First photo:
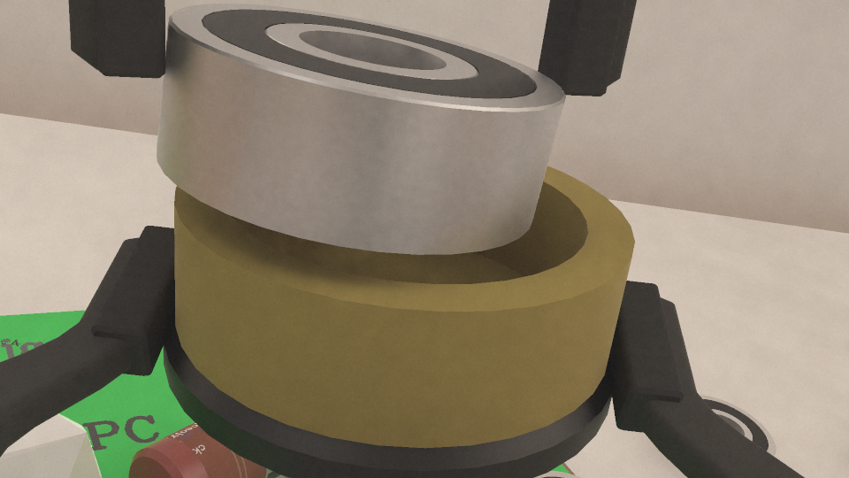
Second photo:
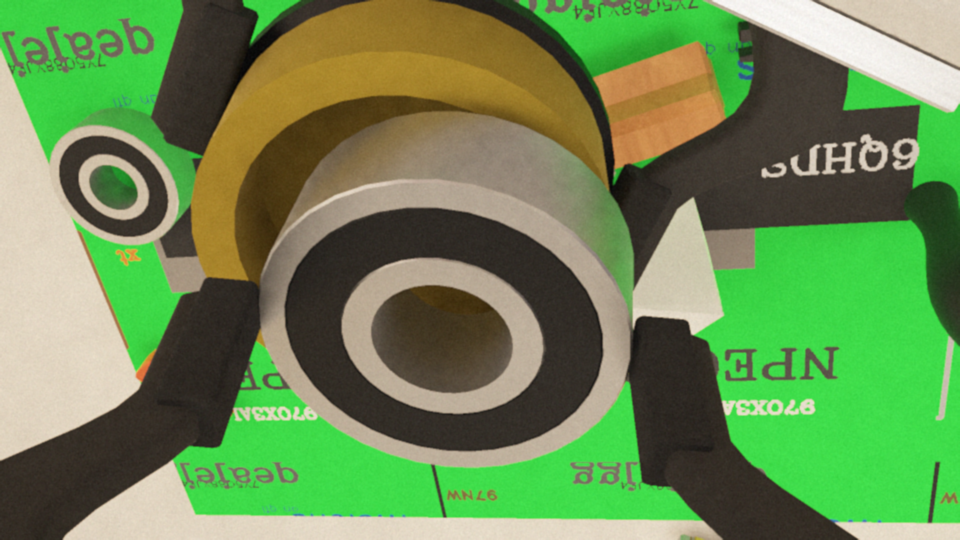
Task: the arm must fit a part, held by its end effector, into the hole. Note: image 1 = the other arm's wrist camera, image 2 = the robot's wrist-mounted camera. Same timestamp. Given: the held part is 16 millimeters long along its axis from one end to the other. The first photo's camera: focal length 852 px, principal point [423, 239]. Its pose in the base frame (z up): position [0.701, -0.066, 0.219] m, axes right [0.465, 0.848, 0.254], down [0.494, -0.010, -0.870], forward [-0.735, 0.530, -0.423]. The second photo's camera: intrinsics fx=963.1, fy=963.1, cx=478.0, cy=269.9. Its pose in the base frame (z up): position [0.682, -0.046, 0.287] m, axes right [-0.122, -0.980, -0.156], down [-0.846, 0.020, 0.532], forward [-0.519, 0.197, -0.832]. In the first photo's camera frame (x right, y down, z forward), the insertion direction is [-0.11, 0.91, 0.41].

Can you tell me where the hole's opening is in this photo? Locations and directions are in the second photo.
[403, 247]
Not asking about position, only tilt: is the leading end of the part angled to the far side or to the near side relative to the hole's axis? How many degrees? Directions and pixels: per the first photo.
2.3 degrees to the near side
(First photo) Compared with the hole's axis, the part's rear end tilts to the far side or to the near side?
Far side
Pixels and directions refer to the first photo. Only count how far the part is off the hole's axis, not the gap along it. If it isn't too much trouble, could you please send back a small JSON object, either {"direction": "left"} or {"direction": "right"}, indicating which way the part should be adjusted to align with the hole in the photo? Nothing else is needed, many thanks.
{"direction": "right"}
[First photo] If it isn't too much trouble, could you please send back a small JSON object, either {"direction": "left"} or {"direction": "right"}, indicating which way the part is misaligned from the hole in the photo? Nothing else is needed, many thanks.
{"direction": "left"}
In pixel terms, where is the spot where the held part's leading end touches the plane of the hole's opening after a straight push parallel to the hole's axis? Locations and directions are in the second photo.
[461, 247]
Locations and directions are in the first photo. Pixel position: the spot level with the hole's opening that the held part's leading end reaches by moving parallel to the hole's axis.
[348, 203]
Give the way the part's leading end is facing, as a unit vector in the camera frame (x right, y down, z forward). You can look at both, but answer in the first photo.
[-0.20, 0.91, 0.36]
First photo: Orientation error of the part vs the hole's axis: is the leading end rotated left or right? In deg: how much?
5.3 degrees left
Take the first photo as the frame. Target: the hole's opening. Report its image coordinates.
[408, 200]
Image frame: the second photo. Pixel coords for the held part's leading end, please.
[460, 264]
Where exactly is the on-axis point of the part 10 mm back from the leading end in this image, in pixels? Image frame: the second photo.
[448, 311]
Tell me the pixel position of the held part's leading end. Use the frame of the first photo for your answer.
[350, 174]
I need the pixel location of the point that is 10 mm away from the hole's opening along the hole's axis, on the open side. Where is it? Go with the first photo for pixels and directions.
[416, 125]
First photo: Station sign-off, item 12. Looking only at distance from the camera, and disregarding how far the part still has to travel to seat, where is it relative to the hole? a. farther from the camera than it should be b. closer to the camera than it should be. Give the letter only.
b
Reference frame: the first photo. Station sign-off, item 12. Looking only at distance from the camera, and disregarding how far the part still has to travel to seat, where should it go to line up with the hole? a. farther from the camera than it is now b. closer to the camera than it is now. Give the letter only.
a
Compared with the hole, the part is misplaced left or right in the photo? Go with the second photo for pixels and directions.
Right
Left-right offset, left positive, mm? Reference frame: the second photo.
-8.0 mm
